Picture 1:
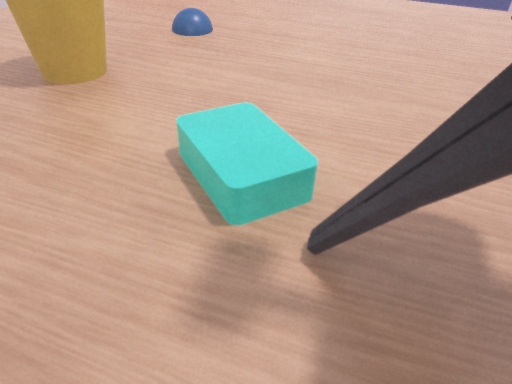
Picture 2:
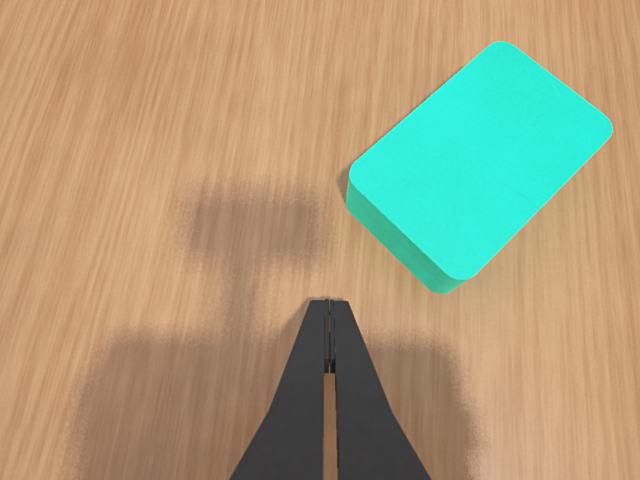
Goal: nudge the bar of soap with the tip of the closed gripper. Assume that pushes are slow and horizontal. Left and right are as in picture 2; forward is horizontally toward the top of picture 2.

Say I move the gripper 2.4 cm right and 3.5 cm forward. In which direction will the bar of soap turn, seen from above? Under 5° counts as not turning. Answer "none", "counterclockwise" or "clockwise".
clockwise

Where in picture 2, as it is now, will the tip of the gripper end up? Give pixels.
[398, 204]

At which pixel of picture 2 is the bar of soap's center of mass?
[471, 166]

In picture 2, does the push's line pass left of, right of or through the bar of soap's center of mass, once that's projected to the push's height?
Left of it
